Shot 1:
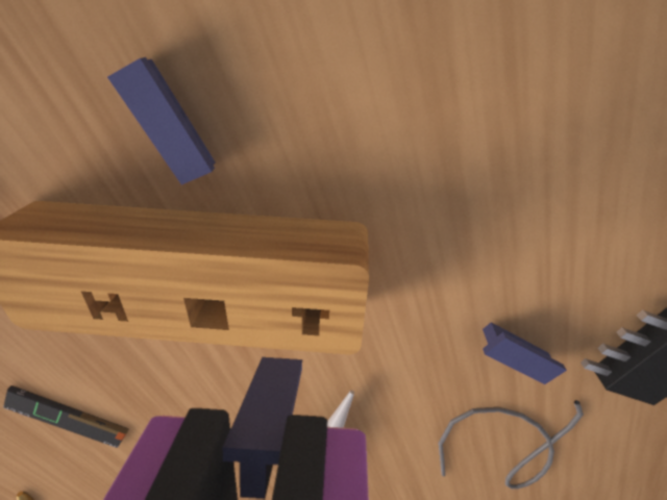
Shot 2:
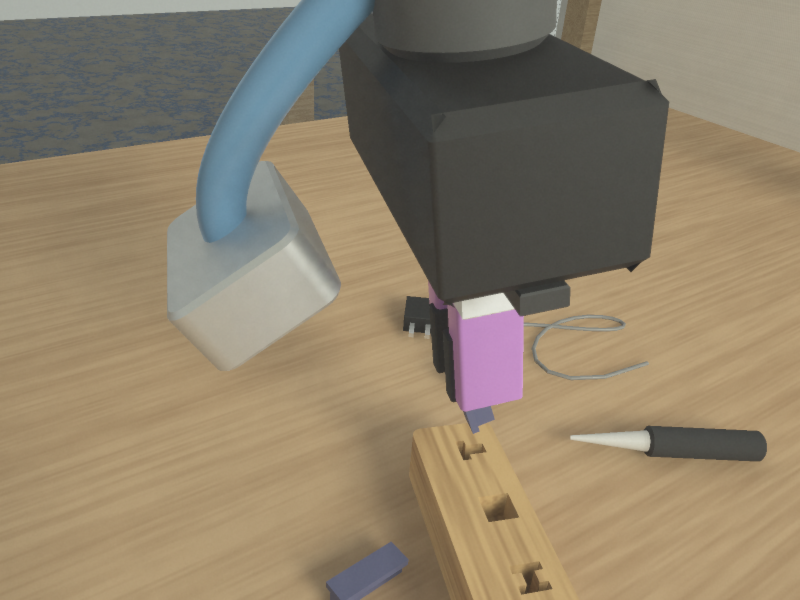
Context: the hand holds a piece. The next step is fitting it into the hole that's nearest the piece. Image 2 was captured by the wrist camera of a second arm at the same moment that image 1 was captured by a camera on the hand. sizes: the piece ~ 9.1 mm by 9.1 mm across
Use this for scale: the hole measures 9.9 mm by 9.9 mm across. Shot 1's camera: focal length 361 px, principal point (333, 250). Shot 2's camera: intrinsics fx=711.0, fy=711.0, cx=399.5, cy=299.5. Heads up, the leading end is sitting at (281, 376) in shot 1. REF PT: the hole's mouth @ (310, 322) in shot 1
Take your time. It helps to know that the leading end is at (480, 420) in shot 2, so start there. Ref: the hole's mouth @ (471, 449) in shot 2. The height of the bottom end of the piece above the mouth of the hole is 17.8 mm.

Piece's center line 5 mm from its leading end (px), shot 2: (477, 410)
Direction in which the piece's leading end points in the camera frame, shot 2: [0.28, 0.78, 0.56]
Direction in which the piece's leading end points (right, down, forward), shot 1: [0.03, -0.23, 0.97]

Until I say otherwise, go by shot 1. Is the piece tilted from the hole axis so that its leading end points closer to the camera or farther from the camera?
Farther
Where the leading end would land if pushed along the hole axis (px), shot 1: (294, 320)
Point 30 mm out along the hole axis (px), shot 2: (482, 385)
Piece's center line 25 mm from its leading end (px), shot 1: (254, 466)
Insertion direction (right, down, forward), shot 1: [0.07, -0.55, 0.83]
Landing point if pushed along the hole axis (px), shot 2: (474, 457)
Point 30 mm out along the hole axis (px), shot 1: (292, 431)
